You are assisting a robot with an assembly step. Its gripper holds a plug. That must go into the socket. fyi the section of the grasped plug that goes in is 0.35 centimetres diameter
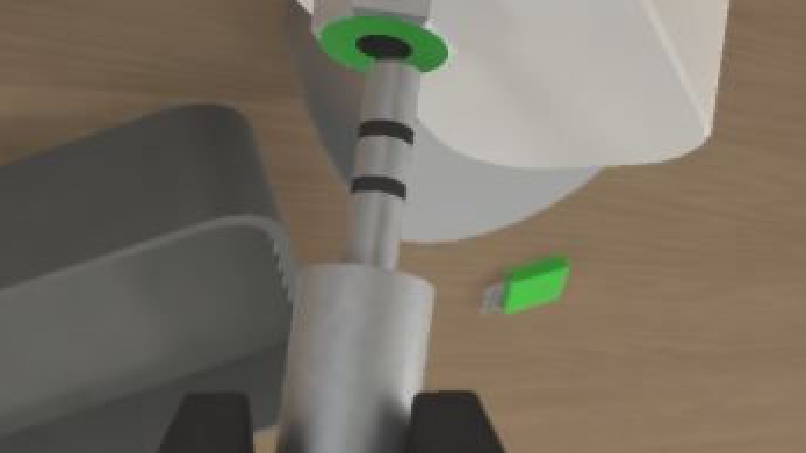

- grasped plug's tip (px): (395, 64)
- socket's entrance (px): (383, 47)
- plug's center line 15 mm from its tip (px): (364, 298)
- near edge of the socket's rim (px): (385, 34)
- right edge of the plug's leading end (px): (414, 67)
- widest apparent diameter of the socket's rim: 58 px
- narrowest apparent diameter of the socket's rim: 25 px
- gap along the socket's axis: 1.1 mm
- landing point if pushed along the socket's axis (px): (397, 47)
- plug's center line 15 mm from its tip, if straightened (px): (364, 298)
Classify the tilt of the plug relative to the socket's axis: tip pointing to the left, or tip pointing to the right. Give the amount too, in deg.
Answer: 0°
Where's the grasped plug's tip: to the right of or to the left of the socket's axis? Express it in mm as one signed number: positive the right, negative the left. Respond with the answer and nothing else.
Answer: 0.9
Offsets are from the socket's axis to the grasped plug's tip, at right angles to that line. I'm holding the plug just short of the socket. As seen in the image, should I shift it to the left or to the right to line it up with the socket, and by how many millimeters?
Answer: To the left, 0.9 mm
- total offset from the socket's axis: 0.9 mm
